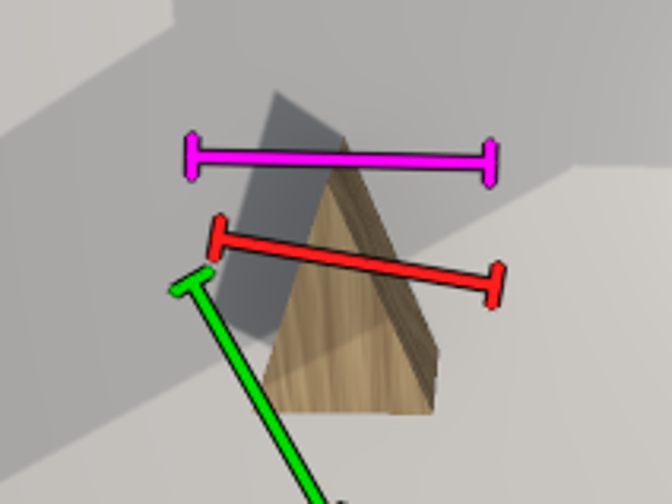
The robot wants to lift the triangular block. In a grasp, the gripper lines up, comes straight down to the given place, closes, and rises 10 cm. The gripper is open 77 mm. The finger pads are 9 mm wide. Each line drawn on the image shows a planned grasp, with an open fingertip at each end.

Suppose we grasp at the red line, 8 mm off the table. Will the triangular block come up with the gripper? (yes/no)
yes
